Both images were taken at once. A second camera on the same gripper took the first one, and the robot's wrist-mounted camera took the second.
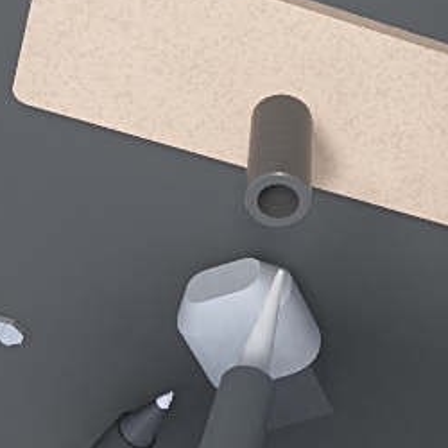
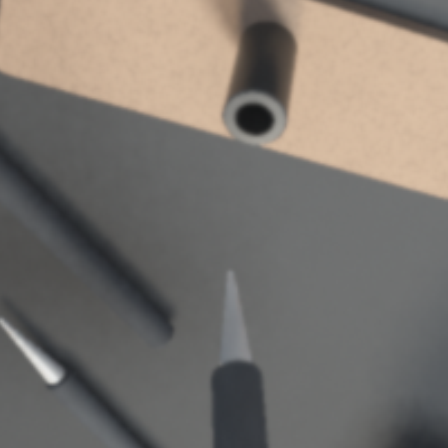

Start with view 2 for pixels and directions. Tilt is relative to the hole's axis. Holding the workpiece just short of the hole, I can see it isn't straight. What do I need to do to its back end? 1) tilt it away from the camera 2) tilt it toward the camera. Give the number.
1

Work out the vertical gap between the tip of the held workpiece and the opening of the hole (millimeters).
31.3

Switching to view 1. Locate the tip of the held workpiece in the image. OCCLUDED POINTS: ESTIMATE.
(280, 272)

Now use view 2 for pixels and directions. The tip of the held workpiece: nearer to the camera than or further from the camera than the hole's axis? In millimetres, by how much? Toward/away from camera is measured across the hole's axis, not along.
9.8 mm further

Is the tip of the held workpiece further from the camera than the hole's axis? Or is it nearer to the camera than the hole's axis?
further

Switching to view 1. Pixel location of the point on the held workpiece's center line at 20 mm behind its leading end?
(254, 365)

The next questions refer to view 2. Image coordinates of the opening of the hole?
(254, 119)

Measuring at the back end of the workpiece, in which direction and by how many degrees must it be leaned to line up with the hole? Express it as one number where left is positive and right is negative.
+9°

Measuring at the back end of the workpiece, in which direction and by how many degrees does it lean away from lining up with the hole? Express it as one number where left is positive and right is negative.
-9°

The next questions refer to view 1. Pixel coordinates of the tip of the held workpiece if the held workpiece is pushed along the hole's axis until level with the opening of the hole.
(285, 155)

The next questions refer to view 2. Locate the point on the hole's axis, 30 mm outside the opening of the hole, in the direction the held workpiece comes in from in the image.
(235, 222)

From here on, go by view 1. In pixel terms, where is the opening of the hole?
(278, 201)

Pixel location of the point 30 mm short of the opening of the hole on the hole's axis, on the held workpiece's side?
(272, 315)

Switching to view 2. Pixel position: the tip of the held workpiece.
(230, 273)

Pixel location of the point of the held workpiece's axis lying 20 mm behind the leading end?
(235, 359)

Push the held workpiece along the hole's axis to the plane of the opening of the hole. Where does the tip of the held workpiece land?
(251, 163)
